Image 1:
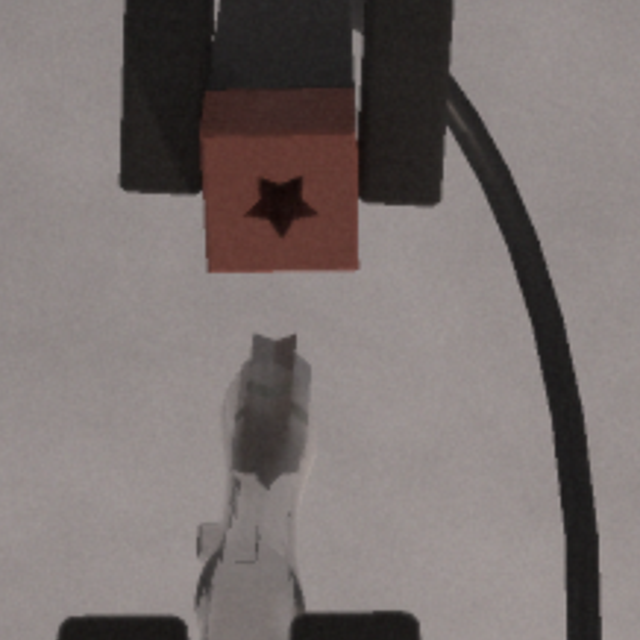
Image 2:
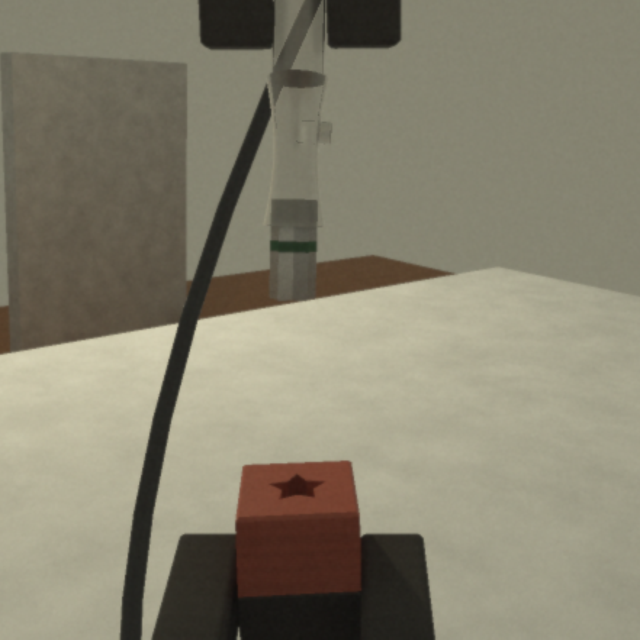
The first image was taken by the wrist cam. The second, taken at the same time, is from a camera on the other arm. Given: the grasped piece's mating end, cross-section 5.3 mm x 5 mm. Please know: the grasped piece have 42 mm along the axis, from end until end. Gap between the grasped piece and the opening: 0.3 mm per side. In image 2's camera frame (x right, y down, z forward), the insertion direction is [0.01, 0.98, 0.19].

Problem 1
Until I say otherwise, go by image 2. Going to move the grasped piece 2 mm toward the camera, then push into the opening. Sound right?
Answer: Not yet. Swing the grasped piece's back end 3° left and 8° toward the camera, pivoting on its leading end. Then make that move, and push it straight in.
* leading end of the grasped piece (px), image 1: (276, 355)
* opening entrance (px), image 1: (280, 204)
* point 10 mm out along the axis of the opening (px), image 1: (278, 260)
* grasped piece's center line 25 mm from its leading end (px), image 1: (250, 618)
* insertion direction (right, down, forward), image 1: [0.01, -0.36, 0.93]
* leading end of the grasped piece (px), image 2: (292, 299)
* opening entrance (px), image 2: (297, 486)
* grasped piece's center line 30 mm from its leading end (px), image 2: (298, 30)
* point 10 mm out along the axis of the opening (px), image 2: (295, 404)
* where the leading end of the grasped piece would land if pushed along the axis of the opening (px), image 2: (297, 480)
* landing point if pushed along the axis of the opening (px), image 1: (281, 220)
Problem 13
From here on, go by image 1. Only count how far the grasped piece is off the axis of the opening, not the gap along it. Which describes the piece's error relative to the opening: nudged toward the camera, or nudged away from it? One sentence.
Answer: It's nudged away from the camera.
